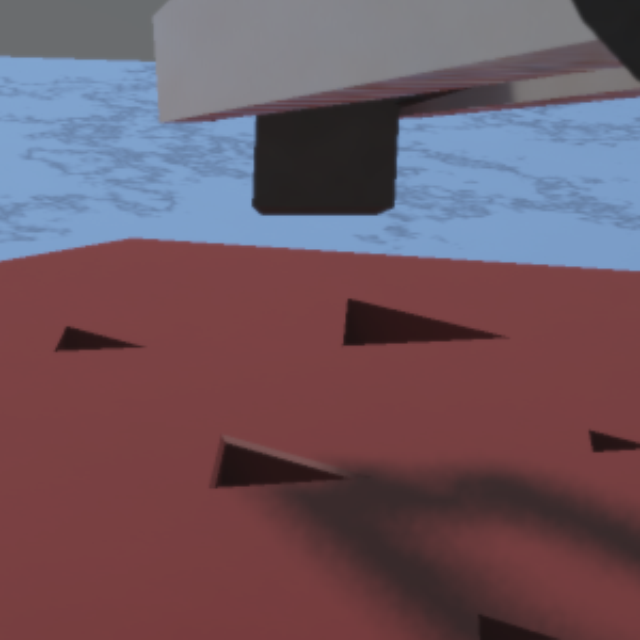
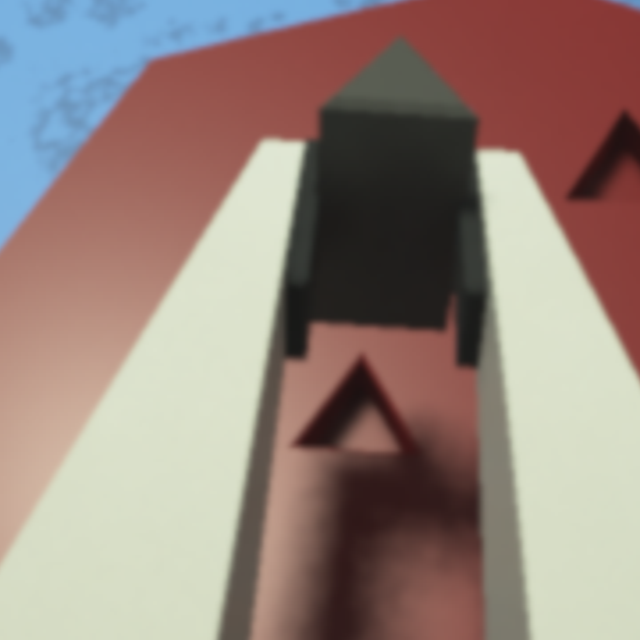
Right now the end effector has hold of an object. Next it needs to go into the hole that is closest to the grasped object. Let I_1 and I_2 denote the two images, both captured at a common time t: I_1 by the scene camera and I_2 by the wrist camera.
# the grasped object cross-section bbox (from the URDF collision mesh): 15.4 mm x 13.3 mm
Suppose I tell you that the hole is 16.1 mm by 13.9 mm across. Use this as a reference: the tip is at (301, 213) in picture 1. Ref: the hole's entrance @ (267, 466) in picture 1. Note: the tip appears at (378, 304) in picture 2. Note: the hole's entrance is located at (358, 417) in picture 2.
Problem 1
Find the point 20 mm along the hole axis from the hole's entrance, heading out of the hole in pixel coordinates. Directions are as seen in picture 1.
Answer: (287, 270)
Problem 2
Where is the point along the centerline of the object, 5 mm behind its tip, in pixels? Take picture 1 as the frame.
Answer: (303, 161)
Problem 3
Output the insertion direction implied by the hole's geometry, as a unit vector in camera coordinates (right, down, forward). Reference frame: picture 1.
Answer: [-0.06, 0.95, 0.32]
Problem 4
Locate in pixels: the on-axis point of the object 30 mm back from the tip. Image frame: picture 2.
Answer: (399, 95)
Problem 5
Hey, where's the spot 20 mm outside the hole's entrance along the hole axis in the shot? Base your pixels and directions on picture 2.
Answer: (362, 338)
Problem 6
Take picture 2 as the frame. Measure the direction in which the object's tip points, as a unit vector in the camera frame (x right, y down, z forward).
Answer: [-0.04, 0.77, 0.63]
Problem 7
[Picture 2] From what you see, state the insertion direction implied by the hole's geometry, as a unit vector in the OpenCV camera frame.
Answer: [0.00, 0.65, 0.76]
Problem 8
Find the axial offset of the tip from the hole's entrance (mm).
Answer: 25.3 mm
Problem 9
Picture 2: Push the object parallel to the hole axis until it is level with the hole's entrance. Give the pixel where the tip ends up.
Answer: (371, 408)
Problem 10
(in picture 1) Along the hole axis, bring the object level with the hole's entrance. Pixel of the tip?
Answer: (275, 460)
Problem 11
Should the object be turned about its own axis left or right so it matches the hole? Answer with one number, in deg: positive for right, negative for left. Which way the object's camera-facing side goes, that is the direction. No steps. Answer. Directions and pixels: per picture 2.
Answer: 0
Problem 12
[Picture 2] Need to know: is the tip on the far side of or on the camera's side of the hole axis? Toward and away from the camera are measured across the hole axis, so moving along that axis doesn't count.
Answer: far side
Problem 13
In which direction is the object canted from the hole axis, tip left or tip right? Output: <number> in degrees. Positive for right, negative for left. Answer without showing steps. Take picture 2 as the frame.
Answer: -2
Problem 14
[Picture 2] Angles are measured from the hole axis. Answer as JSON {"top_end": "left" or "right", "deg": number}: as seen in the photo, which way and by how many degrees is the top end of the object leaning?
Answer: {"top_end": "right", "deg": 2}
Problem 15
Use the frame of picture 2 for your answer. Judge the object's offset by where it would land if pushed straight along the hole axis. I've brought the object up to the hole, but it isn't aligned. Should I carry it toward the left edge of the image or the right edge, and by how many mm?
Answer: The left edge, 1.7 mm
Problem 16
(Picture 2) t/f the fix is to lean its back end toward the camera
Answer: true
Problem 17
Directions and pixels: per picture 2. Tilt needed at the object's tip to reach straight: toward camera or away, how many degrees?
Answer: Away, 10°
